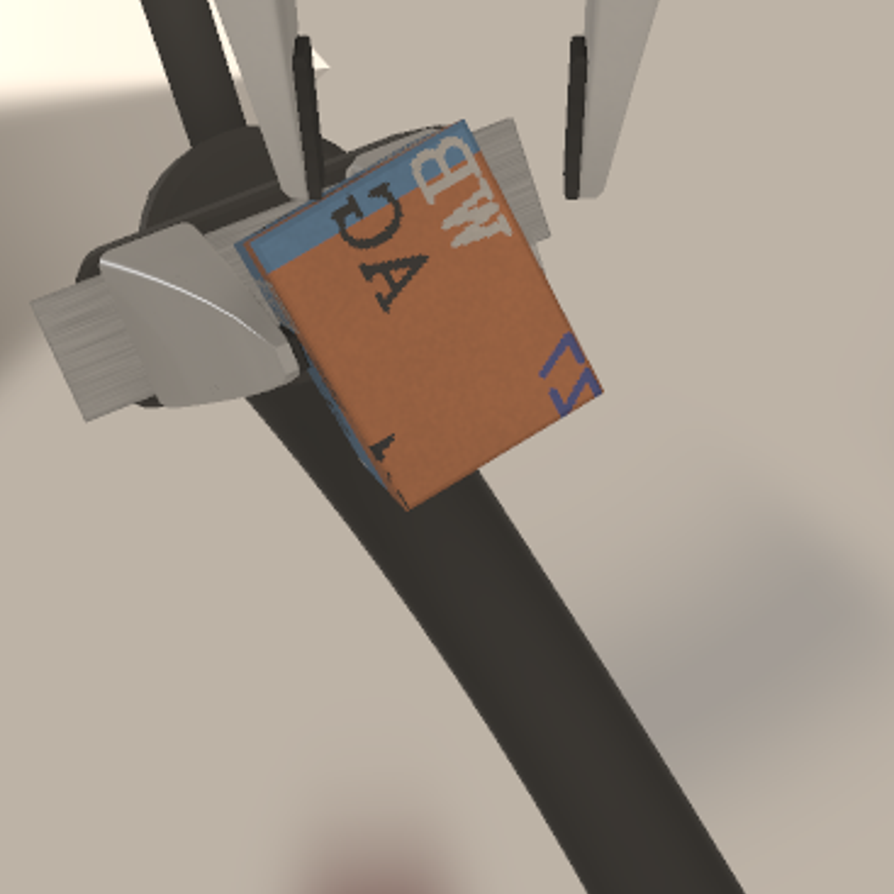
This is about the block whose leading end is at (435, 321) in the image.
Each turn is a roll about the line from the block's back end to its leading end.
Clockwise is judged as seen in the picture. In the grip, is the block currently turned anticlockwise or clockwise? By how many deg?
9° anticlockwise
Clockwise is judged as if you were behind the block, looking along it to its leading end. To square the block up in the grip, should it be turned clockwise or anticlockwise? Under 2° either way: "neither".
Anticlockwise
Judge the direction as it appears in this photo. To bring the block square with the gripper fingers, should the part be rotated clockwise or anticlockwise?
Clockwise
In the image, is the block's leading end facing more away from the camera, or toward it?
Toward
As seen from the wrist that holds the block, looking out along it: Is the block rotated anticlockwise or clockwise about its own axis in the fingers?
Clockwise
